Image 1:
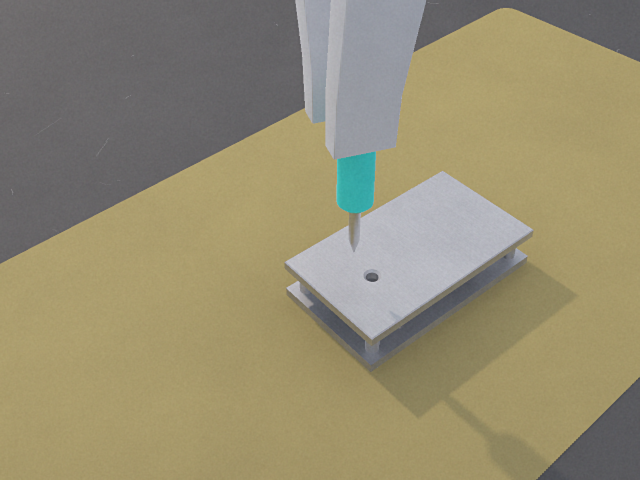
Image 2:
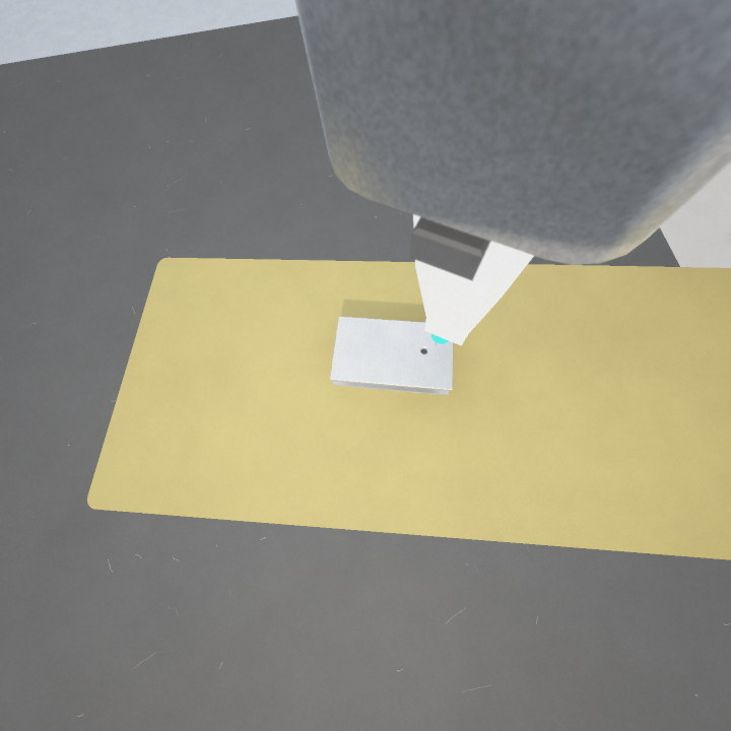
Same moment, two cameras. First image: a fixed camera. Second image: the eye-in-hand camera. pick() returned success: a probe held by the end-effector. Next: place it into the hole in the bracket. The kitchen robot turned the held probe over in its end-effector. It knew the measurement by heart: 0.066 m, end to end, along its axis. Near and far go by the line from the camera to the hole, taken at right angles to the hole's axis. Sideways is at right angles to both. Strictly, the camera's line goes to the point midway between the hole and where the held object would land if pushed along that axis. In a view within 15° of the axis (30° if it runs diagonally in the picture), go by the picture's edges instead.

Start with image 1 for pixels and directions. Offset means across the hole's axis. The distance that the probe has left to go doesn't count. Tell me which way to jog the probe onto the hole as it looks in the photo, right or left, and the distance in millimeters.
Right, 6.8 millimeters
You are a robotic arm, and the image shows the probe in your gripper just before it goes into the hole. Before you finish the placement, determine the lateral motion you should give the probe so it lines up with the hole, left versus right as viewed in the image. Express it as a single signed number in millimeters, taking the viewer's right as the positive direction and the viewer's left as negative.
+6.8 mm
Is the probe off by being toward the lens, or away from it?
Toward the lens, 2.5 mm.
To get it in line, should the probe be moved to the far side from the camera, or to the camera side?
To the far side from the camera, 2.5 mm.
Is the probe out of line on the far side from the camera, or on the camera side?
On the camera side, 2.5 mm.
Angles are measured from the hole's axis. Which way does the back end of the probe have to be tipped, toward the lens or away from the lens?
Toward the lens
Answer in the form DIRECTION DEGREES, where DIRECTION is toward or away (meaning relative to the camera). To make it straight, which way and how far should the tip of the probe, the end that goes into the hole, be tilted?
away 2.1
